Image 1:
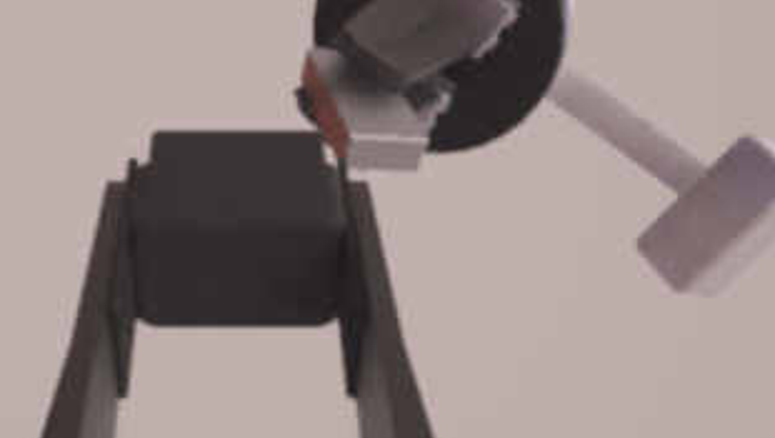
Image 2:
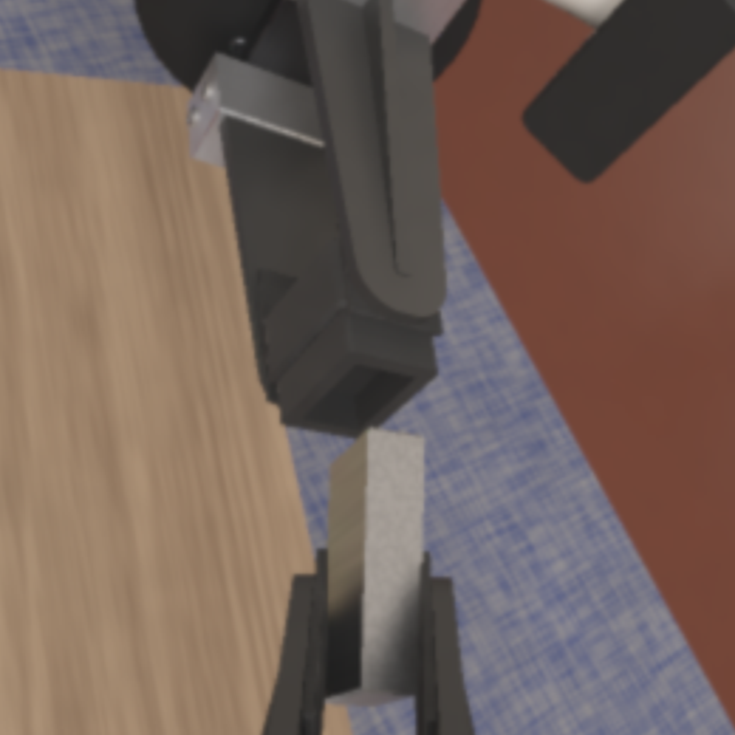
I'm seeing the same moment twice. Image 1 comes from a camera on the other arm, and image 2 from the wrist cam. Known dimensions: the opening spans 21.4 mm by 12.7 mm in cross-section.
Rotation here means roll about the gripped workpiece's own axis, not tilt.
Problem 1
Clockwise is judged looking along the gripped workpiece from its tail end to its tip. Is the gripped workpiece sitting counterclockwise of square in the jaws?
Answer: no
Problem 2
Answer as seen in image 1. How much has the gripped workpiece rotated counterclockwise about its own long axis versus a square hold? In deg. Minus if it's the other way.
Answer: 20
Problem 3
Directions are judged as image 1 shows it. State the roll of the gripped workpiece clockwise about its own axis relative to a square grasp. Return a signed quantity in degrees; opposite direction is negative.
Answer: -20
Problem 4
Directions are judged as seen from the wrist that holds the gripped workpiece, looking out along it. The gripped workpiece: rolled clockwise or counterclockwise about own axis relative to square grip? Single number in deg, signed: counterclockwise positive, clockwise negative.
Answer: -20
